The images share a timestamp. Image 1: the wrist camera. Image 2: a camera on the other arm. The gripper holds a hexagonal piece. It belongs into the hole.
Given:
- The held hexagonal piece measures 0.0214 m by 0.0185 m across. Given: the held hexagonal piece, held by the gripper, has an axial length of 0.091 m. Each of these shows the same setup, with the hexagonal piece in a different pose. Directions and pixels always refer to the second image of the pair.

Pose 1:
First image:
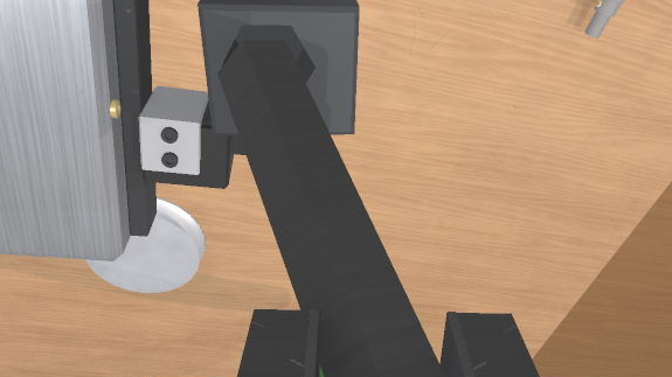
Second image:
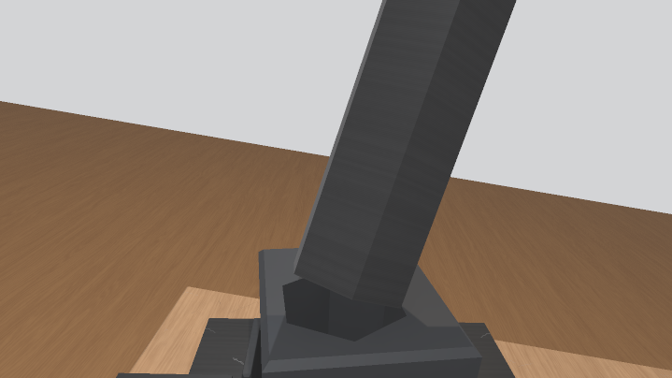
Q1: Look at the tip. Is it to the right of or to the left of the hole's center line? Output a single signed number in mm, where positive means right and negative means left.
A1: 0.3
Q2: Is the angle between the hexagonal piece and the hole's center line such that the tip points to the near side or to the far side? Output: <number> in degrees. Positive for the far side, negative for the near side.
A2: -21
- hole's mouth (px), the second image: (341, 299)
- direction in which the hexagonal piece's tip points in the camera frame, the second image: [-0.32, 0.94, 0.13]

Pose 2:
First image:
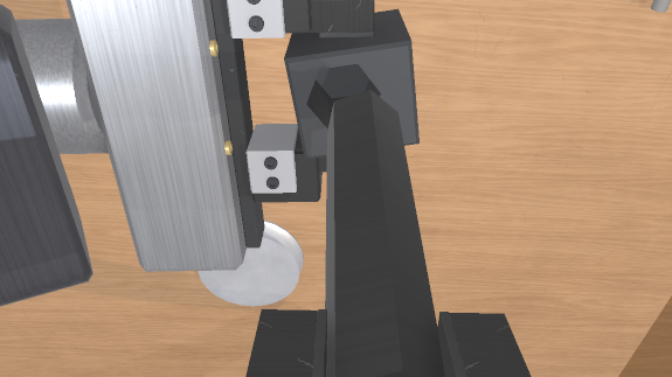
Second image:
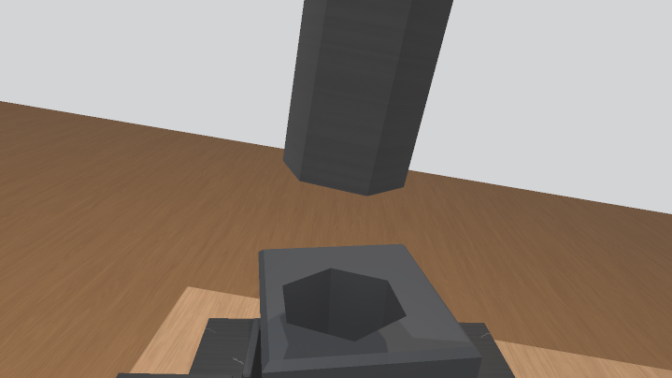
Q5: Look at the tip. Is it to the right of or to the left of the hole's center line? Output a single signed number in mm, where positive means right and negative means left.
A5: -1.0
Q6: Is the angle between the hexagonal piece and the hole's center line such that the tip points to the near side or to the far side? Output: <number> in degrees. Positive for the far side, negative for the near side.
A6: -1
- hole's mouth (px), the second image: (341, 299)
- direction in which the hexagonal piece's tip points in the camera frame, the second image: [-0.16, 0.88, 0.44]

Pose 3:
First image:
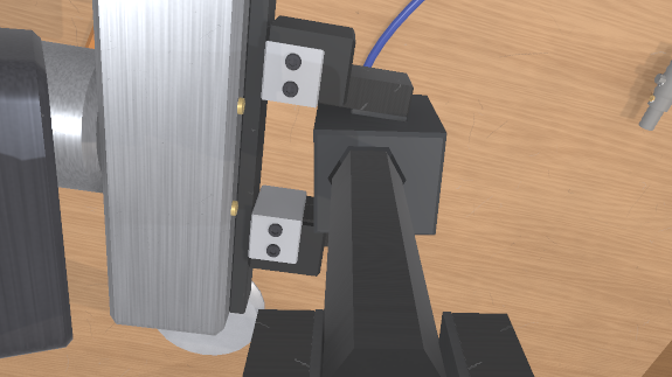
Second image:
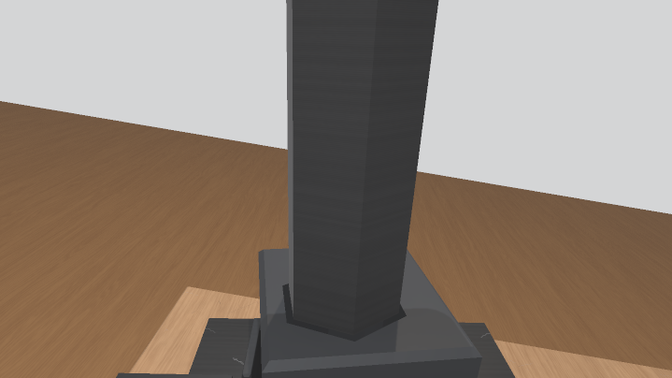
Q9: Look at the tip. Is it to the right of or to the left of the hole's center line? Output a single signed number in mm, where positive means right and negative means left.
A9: 0.0
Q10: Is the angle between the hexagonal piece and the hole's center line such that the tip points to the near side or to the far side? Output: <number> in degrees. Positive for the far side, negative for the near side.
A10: 0
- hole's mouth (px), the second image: (341, 299)
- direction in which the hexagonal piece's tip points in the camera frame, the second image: [-0.01, 0.89, 0.46]

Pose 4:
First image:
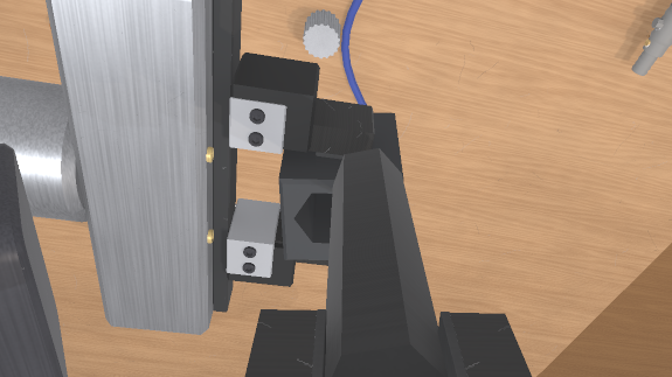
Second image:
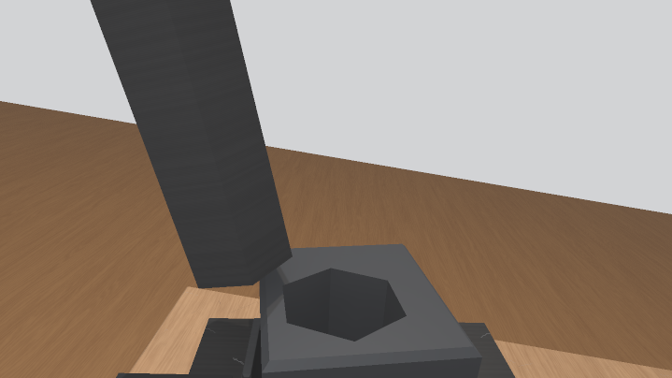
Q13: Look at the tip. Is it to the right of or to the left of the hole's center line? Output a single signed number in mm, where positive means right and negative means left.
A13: -19.0
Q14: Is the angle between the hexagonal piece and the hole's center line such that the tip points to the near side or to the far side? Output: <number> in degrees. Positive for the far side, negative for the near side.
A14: 1
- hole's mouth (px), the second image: (341, 299)
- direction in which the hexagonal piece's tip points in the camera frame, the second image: [0.19, 0.86, 0.47]

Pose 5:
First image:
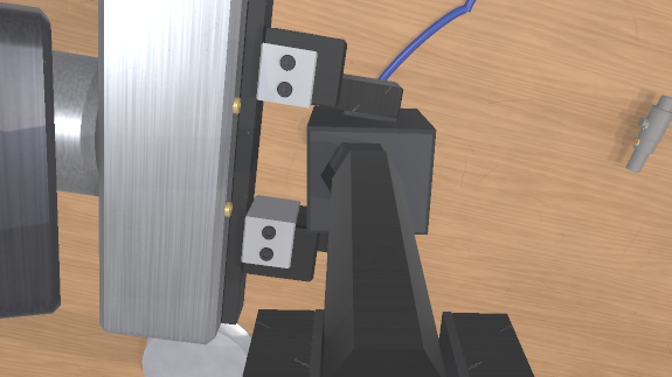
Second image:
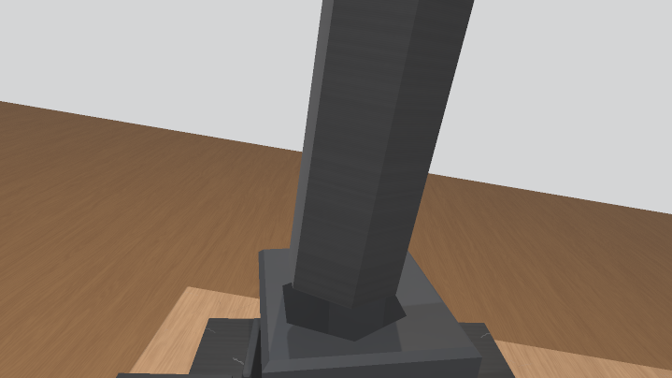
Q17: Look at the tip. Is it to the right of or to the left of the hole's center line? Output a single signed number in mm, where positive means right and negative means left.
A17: -0.5
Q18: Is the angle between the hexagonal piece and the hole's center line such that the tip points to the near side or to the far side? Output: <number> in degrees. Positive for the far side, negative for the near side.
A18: -1
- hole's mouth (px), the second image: (341, 299)
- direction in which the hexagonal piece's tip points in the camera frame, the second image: [-0.14, 0.89, 0.44]
